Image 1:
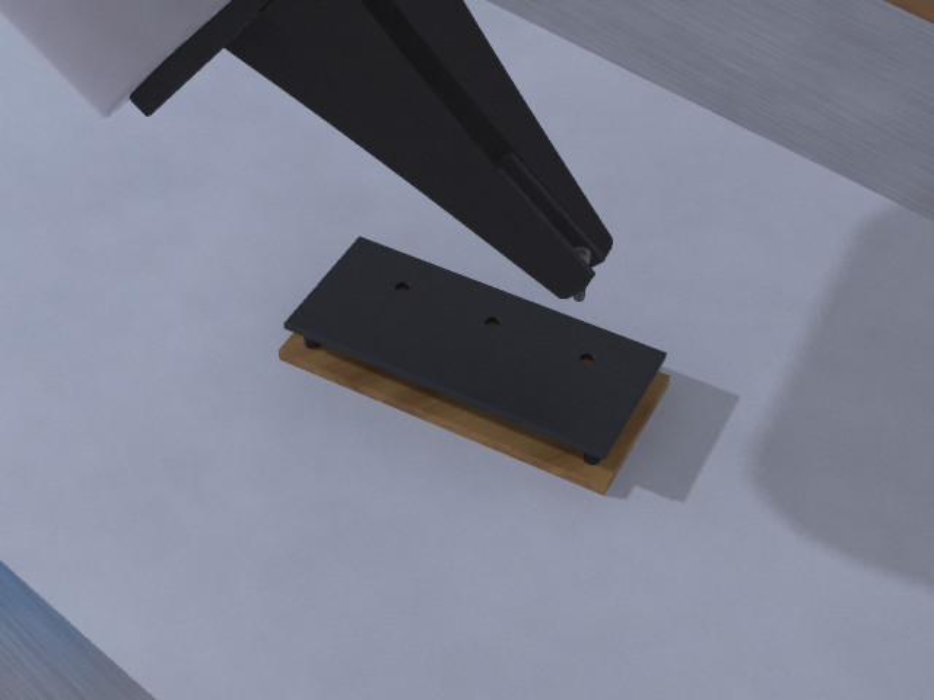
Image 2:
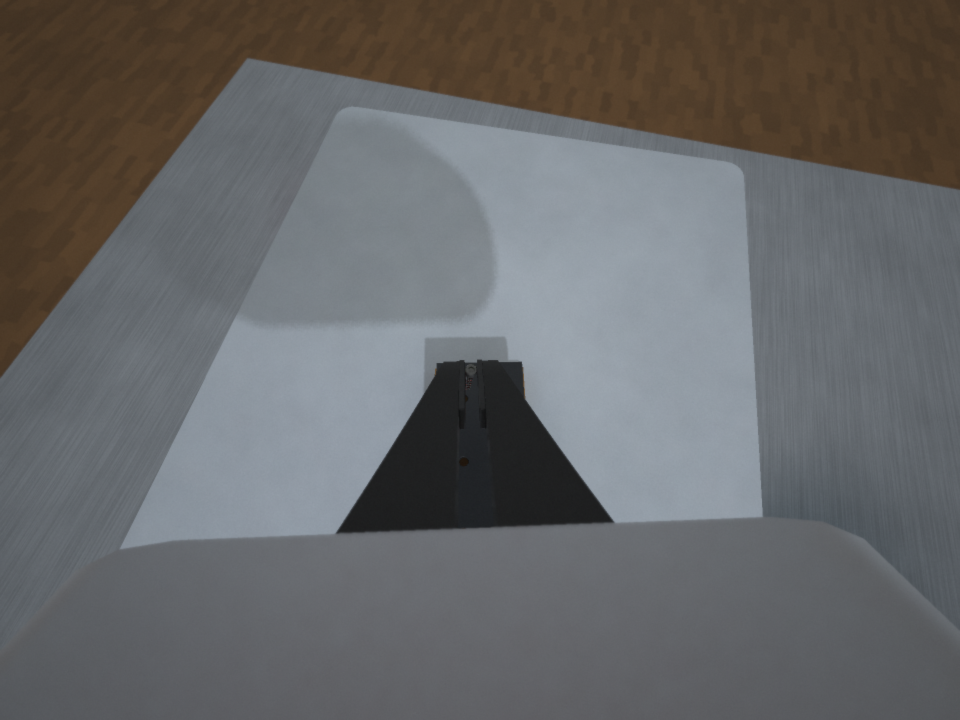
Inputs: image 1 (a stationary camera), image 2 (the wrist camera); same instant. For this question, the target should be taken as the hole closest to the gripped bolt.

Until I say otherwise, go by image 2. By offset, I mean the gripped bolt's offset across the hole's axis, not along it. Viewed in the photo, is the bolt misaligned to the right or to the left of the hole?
Right
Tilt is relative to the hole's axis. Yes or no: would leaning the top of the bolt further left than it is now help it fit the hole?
yes
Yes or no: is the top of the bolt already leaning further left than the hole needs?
no
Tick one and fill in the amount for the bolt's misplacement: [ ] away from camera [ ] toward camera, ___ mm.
Toward camera, 4 mm
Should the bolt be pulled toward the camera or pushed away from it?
pushed
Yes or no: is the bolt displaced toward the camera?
Yes
